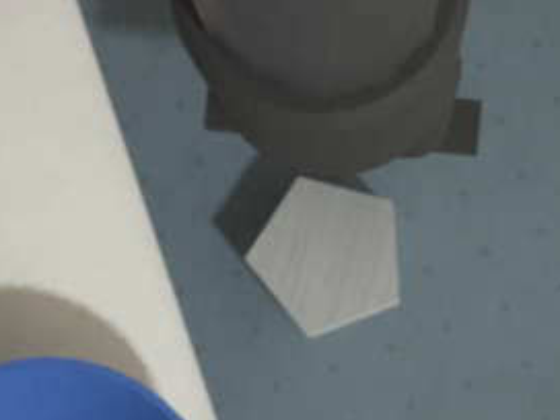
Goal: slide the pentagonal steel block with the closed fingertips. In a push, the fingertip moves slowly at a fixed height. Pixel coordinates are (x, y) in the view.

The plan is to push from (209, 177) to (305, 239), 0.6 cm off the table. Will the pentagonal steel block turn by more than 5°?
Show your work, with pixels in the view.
In the view, it goes mostly right.
The center of mass is at (330, 258).
The push's line passes through the center of mass.
Pushing right, through the center of mass, slides it with almost no turn.
Answer: No
